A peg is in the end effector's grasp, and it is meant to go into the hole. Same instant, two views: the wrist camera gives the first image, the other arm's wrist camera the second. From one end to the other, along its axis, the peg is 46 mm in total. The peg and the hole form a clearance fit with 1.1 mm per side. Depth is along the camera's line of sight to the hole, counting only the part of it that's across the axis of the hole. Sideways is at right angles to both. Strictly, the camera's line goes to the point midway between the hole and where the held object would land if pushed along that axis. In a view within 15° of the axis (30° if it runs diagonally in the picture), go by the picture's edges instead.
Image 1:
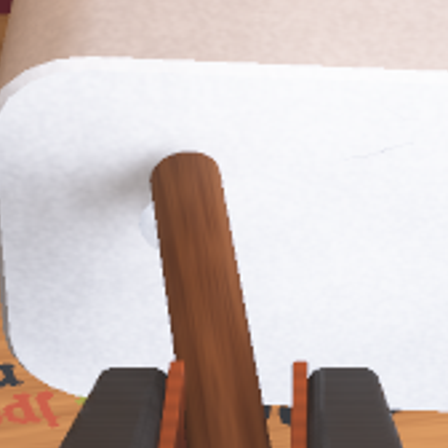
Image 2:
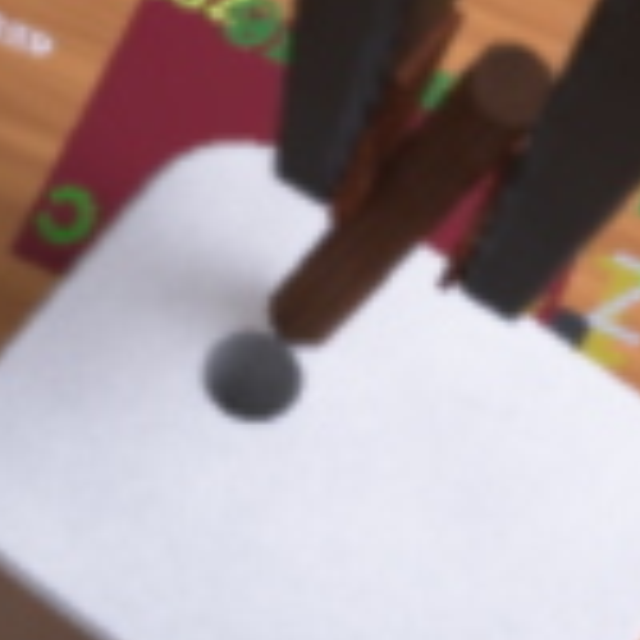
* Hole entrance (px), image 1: (185, 226)
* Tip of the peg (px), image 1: (185, 177)
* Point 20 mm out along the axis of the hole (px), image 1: (169, 405)
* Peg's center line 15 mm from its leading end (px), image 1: (206, 306)
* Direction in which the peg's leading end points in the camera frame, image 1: [-0.18, -0.61, 0.77]
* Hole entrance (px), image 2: (252, 376)
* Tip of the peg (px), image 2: (303, 313)
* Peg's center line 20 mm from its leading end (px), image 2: (386, 223)
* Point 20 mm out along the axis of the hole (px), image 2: (292, 263)
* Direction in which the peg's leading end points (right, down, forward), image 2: [-0.17, 0.27, 0.95]
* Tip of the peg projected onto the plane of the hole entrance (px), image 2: (302, 317)
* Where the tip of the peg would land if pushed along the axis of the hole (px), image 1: (185, 171)
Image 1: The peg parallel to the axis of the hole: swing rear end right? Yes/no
No
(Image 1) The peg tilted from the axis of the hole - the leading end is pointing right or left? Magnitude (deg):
10° left
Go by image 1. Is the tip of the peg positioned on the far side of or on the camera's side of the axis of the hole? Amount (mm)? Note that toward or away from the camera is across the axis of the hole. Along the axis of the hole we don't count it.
7 mm to the camera's side
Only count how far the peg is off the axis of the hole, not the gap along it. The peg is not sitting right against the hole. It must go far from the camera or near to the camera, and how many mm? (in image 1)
Far from the camera, by 7 mm.
